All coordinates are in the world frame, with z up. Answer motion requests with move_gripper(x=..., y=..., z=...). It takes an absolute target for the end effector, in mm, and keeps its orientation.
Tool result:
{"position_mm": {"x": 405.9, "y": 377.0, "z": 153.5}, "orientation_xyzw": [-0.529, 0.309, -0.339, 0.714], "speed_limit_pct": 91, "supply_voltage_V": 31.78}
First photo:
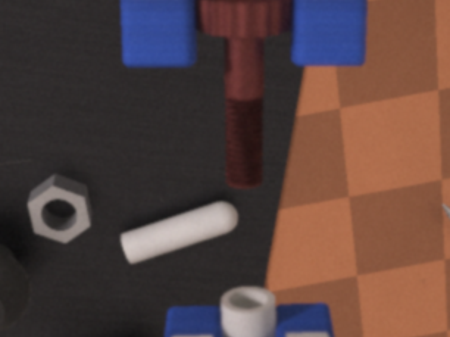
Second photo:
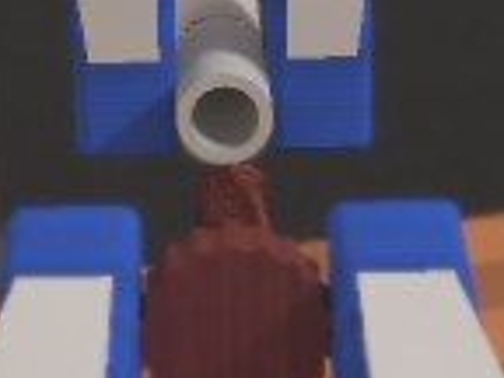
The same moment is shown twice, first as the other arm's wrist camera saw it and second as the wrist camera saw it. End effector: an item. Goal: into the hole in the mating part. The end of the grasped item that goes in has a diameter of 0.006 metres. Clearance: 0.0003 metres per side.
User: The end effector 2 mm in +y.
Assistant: move_gripper(x=405.9, y=379.0, z=153.5)
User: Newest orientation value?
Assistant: [-0.529, 0.309, -0.339, 0.714]
